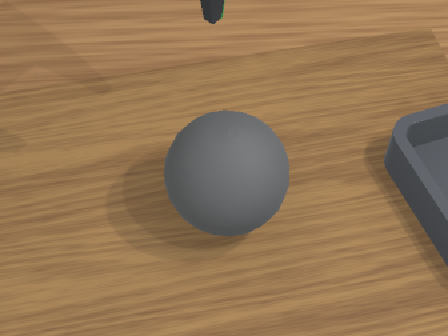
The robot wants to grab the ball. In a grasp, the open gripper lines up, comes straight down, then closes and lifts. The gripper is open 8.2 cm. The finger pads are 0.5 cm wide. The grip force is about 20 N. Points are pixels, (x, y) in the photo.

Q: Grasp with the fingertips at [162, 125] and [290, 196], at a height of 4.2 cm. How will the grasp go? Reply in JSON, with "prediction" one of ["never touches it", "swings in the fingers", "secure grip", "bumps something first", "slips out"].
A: {"prediction": "secure grip"}
